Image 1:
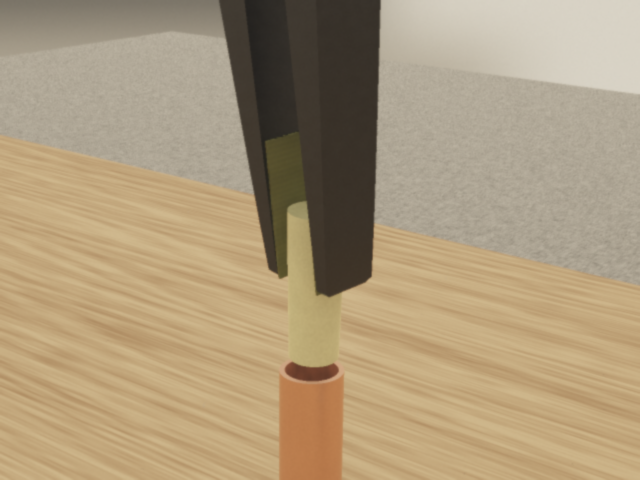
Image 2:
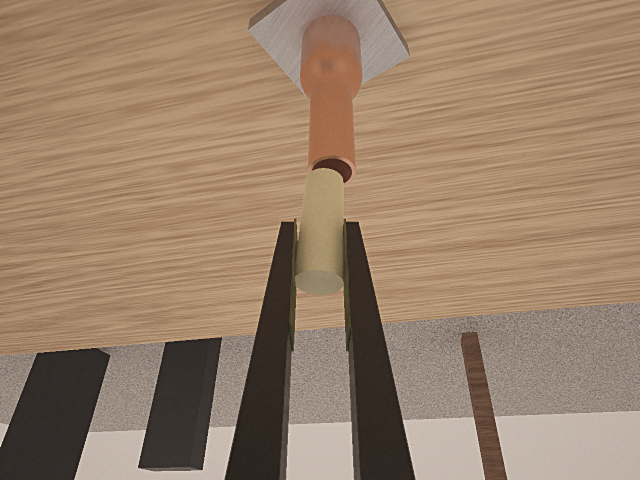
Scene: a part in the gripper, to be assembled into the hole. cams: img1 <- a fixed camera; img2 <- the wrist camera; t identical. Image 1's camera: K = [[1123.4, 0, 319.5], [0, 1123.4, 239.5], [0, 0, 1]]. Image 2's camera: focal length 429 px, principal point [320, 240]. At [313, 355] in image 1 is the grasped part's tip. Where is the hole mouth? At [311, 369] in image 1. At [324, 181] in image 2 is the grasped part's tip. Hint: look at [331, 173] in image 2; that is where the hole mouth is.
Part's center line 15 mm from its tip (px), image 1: [314, 308]
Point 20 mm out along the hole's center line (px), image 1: [312, 306]
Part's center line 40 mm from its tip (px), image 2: [319, 270]
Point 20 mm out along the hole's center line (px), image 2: [332, 212]
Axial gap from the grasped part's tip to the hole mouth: 6.1 mm
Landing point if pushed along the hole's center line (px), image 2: [324, 170]
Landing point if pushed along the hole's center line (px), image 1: [313, 374]

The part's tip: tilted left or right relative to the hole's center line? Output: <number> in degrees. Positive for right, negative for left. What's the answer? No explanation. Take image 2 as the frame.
2.2

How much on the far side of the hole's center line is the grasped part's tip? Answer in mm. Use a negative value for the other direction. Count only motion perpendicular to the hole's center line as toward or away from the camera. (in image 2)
-1.7

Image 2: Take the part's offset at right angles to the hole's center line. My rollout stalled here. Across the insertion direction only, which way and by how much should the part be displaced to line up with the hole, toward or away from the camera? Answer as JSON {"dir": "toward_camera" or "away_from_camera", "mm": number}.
{"dir": "away_from_camera", "mm": 1.7}

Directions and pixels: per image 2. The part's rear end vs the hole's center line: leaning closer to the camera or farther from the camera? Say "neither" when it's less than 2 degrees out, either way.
neither

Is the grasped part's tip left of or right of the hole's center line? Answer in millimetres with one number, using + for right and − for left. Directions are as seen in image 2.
-2.9
